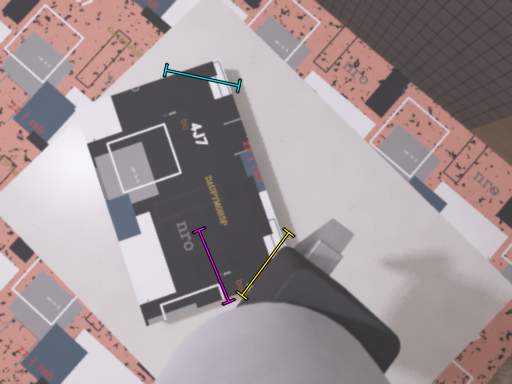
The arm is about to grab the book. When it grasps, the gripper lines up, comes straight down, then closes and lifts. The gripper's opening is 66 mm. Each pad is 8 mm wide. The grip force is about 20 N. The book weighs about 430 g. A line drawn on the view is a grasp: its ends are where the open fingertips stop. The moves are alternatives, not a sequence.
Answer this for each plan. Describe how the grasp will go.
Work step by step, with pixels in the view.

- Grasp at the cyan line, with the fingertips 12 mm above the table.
Open fingertips: [165, 70] and [238, 85]
Way in: clear.
The fingers overlap it by 9 mm from their tips.
They meet a corner or a slope.
That's too steep for friction to hold.
Answer: It slips out as the fingers close.

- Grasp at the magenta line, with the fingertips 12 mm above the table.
Open fingertips: [198, 230] and [228, 301]
Way in: a finger hits the book at [192, 231].
Answer: A finger hits the book on the way in.
